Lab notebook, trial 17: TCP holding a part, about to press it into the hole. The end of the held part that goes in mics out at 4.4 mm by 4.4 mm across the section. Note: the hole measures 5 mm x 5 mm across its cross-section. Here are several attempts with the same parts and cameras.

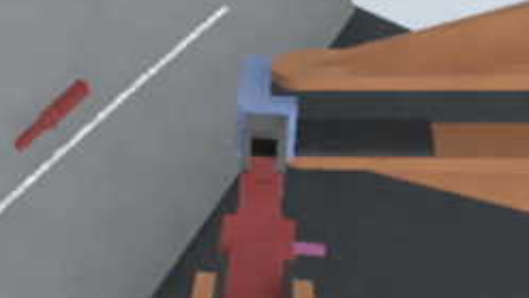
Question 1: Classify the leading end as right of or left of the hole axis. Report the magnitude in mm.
0.0 mm

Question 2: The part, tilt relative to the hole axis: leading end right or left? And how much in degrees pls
0 deg

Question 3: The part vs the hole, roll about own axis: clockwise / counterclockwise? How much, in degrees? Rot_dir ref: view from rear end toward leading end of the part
0 deg

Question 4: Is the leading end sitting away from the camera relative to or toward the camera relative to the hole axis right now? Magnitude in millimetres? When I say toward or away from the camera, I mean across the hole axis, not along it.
0.0 mm
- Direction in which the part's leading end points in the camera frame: [0.06, -0.34, 0.94]

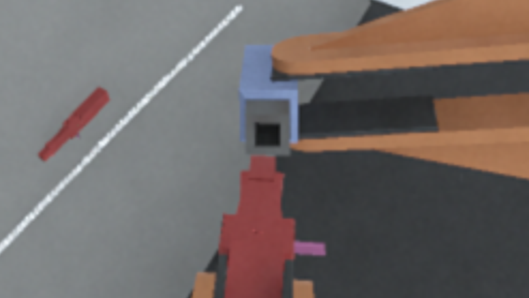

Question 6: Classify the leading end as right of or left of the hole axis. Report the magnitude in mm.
0.5 mm left

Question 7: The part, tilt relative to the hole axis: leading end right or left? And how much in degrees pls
0 deg

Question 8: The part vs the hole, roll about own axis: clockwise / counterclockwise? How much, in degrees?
4 deg clockwise

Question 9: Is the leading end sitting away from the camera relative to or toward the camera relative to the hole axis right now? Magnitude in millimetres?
1.1 mm away
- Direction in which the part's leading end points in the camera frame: [0.06, -0.34, 0.94]

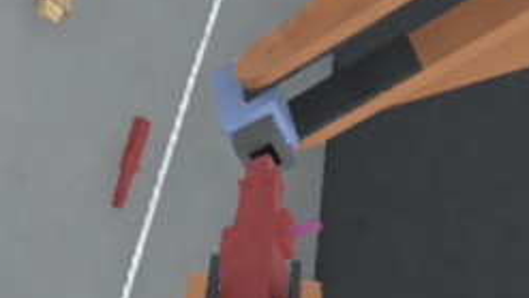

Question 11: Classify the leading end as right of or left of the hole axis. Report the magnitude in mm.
0.7 mm left

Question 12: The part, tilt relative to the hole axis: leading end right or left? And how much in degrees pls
8 deg right

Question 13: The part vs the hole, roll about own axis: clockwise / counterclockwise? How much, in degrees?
4 deg clockwise

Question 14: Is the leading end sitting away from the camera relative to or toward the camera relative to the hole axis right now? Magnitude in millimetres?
0.9 mm toward
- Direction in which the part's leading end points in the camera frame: [0.06, -0.34, 0.94]

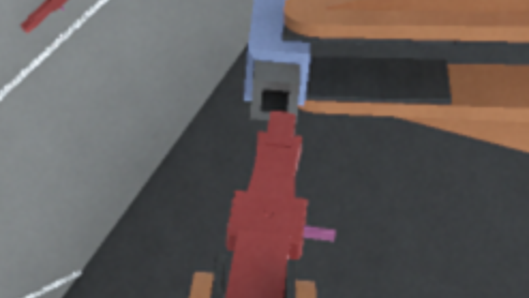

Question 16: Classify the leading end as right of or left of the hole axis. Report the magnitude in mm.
1.6 mm right

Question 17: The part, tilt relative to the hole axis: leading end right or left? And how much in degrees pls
4 deg right

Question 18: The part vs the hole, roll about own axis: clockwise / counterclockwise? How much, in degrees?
1 deg counterclockwise

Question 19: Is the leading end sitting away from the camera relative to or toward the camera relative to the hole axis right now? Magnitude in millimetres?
0.1 mm away
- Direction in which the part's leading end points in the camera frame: [0.14, -0.56, 0.82]

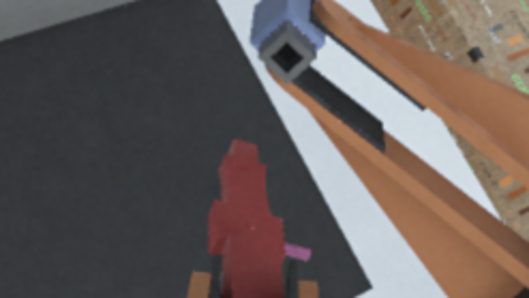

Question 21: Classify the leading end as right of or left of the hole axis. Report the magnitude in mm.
7.4 mm left

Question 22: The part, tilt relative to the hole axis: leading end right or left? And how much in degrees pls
5 deg left

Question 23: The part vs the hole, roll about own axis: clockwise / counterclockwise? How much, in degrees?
25 deg counterclockwise

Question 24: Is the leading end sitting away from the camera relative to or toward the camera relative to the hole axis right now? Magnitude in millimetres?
7.5 mm away
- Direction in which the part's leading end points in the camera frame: [-0.03, -0.41, 0.91]

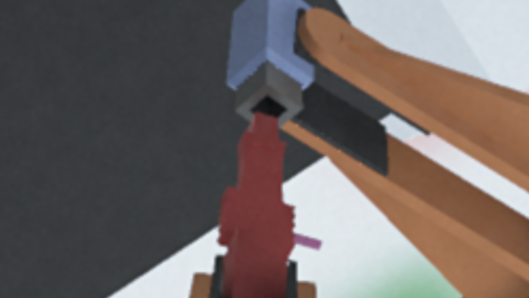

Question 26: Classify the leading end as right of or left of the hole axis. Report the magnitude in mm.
0.9 mm left

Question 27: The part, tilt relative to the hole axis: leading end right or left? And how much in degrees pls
0 deg

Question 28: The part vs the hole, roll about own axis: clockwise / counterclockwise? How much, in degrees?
21 deg counterclockwise

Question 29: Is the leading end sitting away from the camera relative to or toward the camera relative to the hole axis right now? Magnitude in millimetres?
1.2 mm away
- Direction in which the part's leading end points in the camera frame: [0.06, -0.55, 0.84]

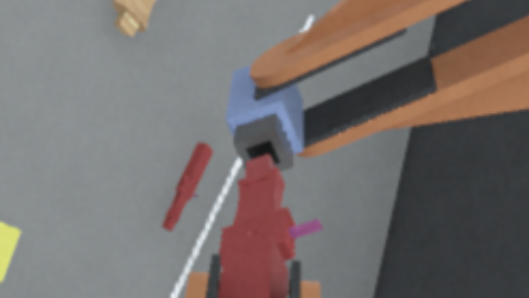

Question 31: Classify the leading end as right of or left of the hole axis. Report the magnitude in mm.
0.1 mm right

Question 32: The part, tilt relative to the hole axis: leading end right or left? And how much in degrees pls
0 deg

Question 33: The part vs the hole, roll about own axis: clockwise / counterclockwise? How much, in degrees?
0 deg

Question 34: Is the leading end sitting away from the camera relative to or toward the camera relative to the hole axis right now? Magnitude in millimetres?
0.2 mm away
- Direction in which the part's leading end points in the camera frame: [0.06, -0.34, 0.94]

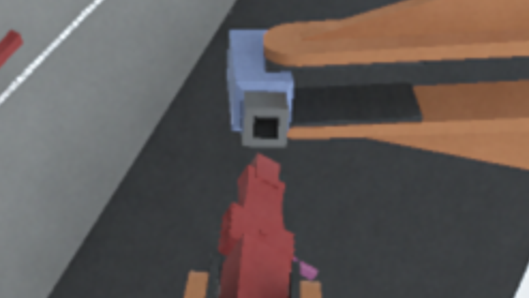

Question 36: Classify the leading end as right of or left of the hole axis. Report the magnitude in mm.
1.7 mm left

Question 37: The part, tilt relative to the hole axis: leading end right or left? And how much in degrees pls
6 deg right

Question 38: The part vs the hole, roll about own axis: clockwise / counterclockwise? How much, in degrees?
27 deg clockwise
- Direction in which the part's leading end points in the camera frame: [0.06, -0.34, 0.94]
